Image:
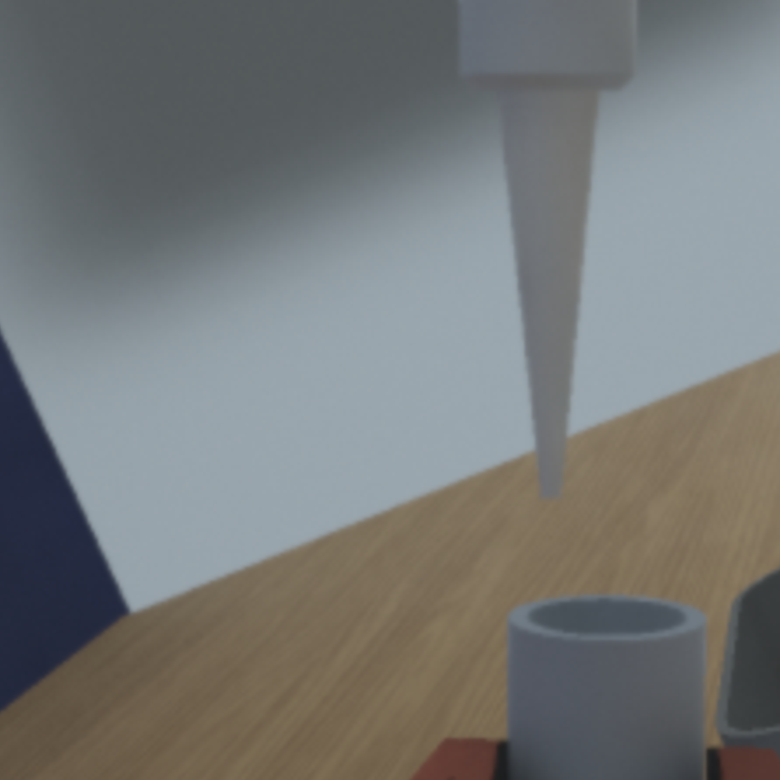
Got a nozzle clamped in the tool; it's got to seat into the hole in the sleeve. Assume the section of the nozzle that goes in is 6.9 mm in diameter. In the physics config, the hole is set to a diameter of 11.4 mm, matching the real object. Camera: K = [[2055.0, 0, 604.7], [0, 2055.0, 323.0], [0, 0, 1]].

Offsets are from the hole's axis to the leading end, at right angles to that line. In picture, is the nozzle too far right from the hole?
No
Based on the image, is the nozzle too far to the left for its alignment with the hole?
Yes
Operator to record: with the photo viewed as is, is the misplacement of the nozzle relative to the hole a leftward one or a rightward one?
Leftward
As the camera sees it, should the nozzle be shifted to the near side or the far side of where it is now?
the far side
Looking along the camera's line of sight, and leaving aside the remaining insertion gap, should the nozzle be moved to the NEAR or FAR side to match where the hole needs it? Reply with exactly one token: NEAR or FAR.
FAR
